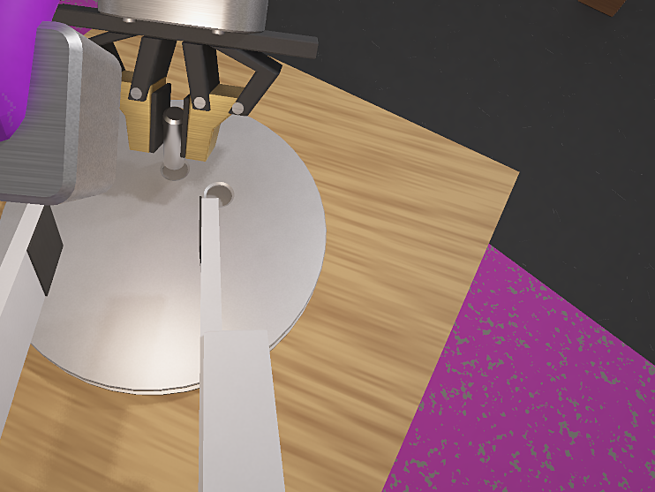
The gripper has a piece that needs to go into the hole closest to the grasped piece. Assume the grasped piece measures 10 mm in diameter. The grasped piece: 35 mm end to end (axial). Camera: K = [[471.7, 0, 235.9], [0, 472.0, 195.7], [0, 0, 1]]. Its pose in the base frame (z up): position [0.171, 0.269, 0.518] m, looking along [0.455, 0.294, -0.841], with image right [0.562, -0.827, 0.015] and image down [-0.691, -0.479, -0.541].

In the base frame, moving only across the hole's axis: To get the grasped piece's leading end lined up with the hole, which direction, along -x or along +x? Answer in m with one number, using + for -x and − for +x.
0.0010
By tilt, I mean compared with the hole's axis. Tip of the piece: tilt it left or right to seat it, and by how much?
Right by 6°
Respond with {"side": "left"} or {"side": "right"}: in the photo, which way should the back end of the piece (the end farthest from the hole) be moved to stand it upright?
{"side": "left"}
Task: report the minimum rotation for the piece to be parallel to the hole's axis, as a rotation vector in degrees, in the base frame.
[-6, -3, 0]
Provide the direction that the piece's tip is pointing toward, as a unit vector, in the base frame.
[-0.05, 0.10, -0.99]
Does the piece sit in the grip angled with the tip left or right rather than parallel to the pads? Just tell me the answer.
left
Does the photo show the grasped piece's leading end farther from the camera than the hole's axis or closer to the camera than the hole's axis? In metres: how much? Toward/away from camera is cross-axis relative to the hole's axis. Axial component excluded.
farther, 0.0015 m
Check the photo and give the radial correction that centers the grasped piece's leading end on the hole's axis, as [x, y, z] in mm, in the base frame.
[-1.0, -1.1, 0.0]
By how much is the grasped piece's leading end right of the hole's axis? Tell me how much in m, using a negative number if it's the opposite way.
-0.0001
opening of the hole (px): [175, 168]
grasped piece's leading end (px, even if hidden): [174, 162]
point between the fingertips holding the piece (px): [174, 147]
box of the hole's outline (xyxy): [162, 158, 187, 179]
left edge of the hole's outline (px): [162, 170]
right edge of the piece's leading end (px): [181, 162]
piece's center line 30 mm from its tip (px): [175, 120]
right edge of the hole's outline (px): [187, 166]
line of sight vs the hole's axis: 37 degrees
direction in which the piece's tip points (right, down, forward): [-0.13, 0.53, 0.84]
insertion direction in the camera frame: [-0.01, 0.54, 0.84]
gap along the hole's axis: 0.0029 m
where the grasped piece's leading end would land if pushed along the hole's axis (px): [174, 166]
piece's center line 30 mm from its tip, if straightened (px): [167, 119]
